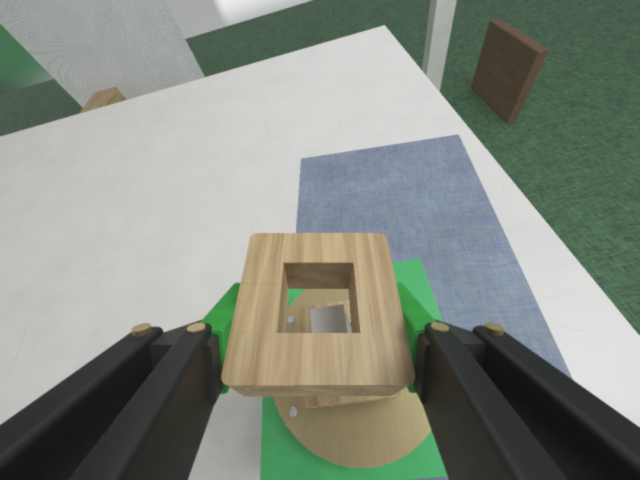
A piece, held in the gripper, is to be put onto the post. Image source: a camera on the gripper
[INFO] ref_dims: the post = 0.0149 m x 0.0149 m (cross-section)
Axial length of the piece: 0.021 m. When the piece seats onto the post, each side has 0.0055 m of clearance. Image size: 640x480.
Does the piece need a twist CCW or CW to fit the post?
It needs a 5° twist CCW.
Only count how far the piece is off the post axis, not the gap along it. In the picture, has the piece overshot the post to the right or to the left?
It has overshot to the left.
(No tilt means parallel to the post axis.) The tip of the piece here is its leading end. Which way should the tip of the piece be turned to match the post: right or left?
Right
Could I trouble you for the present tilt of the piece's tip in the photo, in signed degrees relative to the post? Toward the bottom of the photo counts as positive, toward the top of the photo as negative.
+5°
